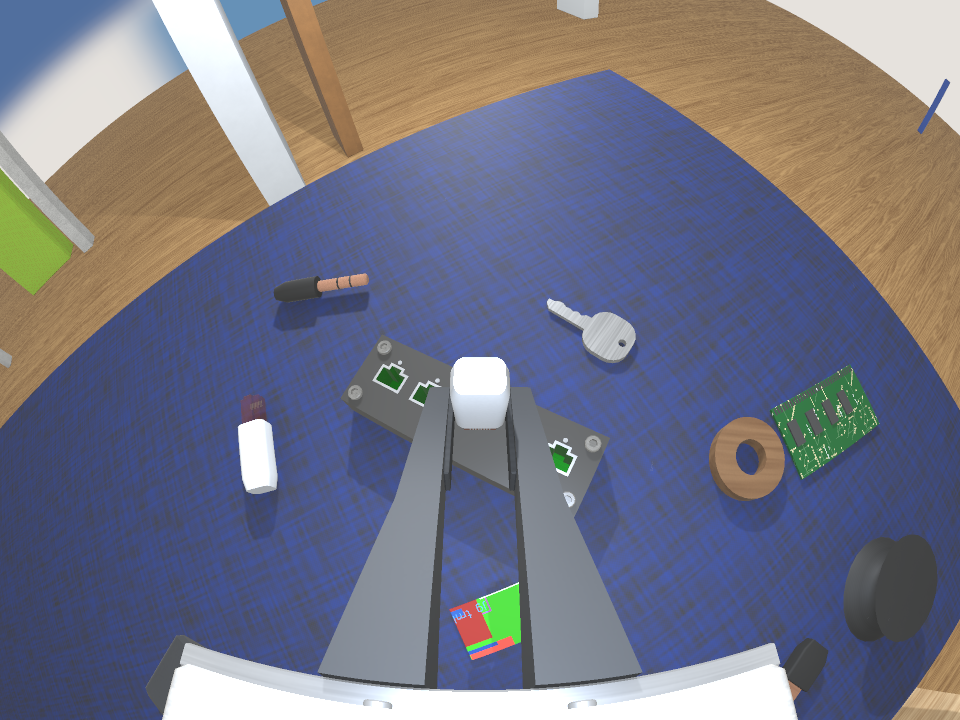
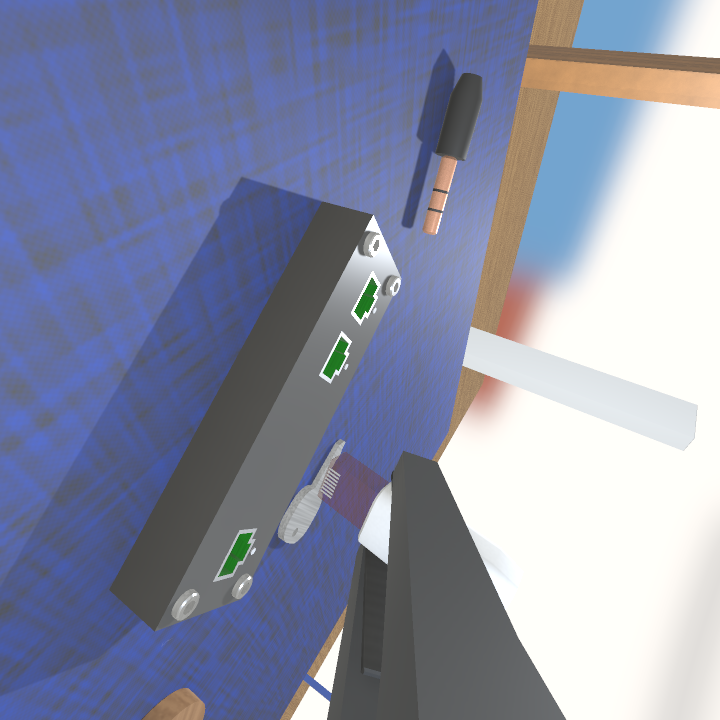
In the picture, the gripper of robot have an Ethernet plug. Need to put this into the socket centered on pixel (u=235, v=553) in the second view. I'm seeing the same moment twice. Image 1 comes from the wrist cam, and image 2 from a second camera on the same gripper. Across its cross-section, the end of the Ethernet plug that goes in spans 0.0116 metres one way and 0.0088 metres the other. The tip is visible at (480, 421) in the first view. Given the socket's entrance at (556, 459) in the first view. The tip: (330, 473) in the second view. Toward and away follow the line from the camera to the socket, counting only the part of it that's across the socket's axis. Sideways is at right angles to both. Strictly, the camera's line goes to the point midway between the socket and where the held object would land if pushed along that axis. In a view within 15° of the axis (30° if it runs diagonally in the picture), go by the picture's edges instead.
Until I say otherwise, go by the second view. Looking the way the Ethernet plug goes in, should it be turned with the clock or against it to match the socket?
With it

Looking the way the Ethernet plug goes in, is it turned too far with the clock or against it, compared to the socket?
Against it

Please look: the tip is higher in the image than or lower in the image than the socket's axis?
higher

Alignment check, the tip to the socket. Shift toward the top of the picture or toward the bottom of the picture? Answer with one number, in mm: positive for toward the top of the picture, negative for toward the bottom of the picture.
-29.2
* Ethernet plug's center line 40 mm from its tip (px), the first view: (480, 386)
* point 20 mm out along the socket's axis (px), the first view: (560, 446)
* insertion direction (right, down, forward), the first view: [0.10, 0.43, 0.90]
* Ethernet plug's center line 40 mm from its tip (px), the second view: (468, 575)
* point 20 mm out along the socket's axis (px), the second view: (294, 596)
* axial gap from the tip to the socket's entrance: 15.3 mm
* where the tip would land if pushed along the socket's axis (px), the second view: (284, 447)
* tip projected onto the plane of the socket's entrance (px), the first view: (483, 432)

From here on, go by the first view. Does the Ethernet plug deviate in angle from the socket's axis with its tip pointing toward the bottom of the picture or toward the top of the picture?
up

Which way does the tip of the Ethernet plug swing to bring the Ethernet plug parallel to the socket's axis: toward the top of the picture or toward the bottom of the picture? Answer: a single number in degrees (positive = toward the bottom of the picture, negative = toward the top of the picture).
+3.3
